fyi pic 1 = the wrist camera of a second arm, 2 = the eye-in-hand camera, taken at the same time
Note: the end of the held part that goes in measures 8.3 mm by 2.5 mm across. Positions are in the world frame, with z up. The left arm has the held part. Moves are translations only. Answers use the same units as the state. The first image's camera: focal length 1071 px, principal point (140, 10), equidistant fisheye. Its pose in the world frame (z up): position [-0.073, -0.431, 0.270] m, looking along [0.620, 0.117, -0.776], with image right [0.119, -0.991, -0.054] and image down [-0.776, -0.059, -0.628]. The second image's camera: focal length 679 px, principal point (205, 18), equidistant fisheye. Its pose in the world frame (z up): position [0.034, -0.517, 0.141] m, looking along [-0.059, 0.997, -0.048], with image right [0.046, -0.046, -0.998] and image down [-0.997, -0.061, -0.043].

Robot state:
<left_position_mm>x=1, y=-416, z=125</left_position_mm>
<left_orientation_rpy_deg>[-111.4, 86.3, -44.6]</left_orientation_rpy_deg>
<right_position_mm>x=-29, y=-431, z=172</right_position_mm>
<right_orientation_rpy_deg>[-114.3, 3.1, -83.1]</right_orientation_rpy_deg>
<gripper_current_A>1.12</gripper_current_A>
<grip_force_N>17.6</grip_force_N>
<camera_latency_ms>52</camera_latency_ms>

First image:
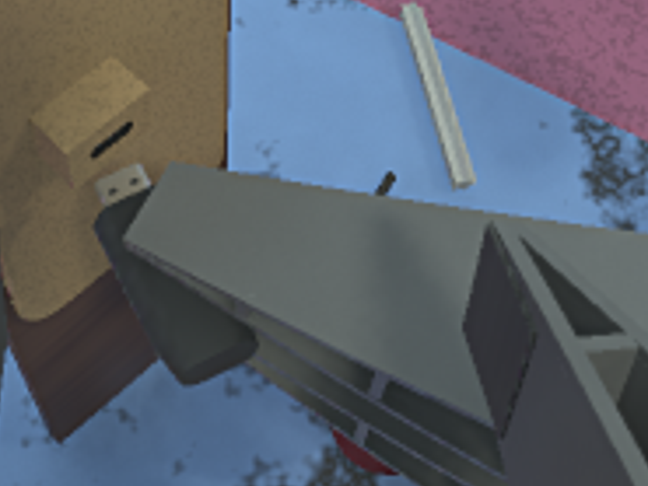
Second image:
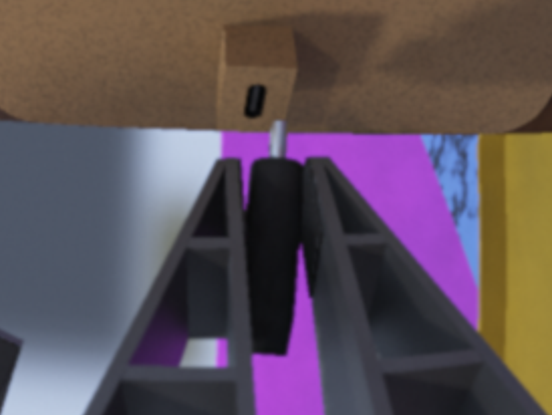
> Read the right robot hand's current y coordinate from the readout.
-431 mm
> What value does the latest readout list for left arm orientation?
[-111.4, 86.3, -44.6]
